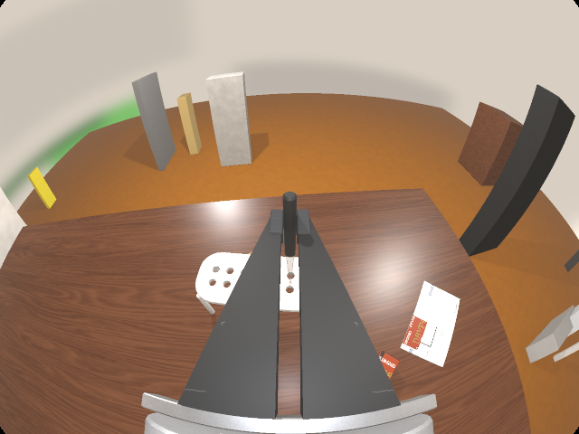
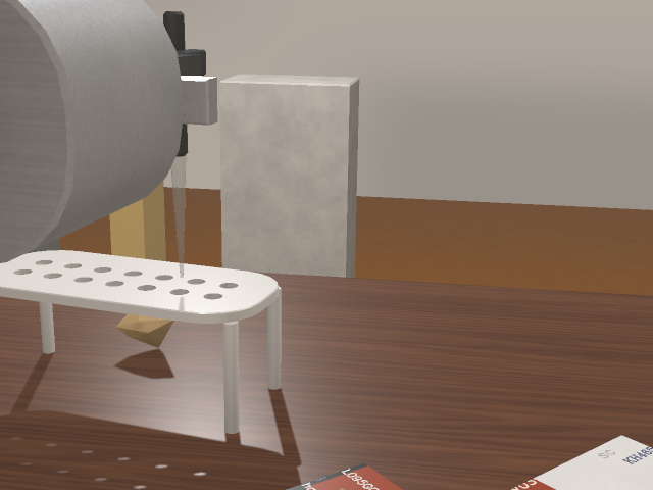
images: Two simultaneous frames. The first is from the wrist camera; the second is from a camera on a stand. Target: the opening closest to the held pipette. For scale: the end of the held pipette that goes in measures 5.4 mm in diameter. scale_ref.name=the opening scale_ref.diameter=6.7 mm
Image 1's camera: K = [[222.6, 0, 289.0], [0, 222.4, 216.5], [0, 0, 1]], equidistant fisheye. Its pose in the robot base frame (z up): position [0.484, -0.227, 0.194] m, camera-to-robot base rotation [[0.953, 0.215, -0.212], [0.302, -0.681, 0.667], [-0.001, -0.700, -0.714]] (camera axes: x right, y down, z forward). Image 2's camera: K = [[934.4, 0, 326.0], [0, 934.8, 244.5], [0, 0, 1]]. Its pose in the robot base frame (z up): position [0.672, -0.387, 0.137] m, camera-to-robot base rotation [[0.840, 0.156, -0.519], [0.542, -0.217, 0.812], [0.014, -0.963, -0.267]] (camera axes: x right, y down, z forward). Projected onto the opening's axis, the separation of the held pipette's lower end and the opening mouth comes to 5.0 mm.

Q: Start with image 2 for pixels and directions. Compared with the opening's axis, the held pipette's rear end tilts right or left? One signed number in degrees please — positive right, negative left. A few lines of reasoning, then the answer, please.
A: Tip at [181, 277]
50 mm back along its center line: [177, 135]
If it were straight, that would be at [177, 135]
The difference has a component of 0.4 px left
At about 3.01 px/mm, that's 0.4 / 3.01 = 0.1 mm
Its rear end leans asin(0.1 / 50) = 0° that way
Final answer: 0
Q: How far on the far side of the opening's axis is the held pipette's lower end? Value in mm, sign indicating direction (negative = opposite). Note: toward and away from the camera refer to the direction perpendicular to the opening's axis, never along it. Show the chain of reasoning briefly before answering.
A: Image 2: tip at [181, 277], opening at [179, 292]
Image 1: tip at [290, 285], opening at [289, 289]
Let g be the gap along the axis, d the offset away from image 2's camera, and s the offset to the right in image 2
s ≈ 0.9 mm
In image 2 it looks 5.1 mm out along the axis: 0.95 g + 0.31 d = 5.1
In image 1 it looks 3.6 mm out along the axis: 0.43 g + 0.82 d + 0.37 s = 3.6
Solving: g = 4.9 mm, d = 1.4 mm
Final answer: 1.4
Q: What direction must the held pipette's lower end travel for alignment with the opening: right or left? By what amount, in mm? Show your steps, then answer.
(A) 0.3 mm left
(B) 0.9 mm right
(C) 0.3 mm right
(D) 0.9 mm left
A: Tip at [181, 277], opening at [179, 292]
Gap along the axis ≈ 5.0 mm
Pushed straight in, it lands at [182, 290]
Its miss has a component of 2.7 px right
Scale that way ≈ 2.88 px/mm
Offset = 2.7 / 2.88 = 0.9 mm
Final answer: D
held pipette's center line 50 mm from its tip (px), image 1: [290, 247]
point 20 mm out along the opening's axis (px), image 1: [289, 277]
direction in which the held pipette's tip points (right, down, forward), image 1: [0.00, 0.70, 0.71]
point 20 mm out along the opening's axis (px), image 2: [177, 236]
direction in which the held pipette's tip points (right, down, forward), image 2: [-0.01, 0.96, 0.27]
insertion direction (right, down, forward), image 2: [-0.01, 0.96, 0.27]
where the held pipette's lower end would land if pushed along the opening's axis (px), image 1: [290, 287]
